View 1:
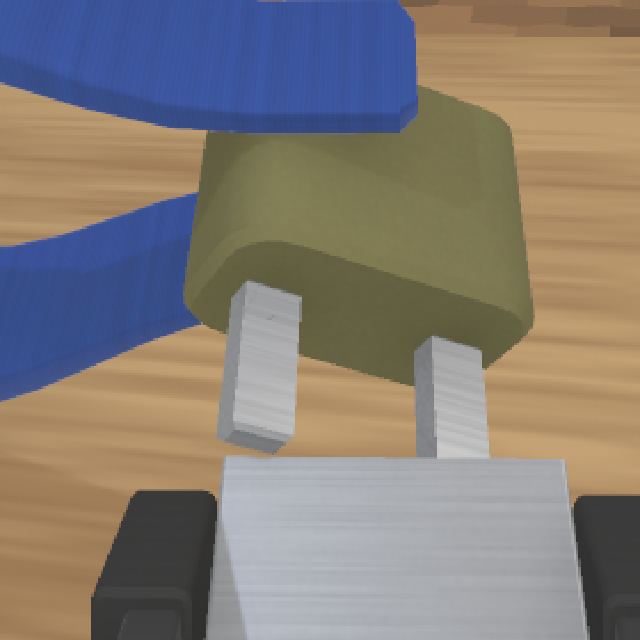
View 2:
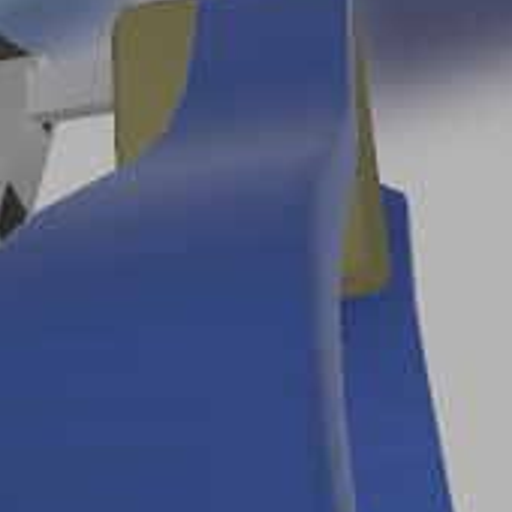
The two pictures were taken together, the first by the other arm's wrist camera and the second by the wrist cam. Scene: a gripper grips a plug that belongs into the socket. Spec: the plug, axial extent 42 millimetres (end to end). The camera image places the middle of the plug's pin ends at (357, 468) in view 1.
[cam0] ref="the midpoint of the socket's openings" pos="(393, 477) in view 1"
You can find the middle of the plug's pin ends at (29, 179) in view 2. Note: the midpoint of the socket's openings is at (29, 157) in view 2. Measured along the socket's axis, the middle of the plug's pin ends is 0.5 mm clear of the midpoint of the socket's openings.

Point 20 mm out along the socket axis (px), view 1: (389, 288)
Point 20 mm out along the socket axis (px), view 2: (178, 135)
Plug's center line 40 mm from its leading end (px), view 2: (346, 132)
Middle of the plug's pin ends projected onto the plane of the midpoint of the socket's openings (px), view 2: (25, 180)
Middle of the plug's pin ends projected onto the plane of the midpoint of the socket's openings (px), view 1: (357, 474)
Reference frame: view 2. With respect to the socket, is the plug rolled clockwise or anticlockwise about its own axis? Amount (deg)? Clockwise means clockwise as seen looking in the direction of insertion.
Anticlockwise, 29 degrees
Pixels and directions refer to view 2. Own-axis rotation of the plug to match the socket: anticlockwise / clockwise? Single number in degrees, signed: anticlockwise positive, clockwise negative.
-29
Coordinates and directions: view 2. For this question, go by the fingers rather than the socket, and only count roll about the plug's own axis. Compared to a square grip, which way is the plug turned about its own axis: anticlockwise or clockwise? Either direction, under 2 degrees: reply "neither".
Anticlockwise
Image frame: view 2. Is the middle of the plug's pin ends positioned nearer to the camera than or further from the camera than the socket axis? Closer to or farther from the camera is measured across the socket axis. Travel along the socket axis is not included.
Nearer
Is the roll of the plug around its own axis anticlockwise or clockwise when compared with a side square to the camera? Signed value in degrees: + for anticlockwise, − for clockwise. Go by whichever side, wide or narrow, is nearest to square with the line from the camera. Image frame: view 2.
-19
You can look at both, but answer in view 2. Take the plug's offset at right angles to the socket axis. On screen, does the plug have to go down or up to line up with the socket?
Up
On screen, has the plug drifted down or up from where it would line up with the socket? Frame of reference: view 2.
Down
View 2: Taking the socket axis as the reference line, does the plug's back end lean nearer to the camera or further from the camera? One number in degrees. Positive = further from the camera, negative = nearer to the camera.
0
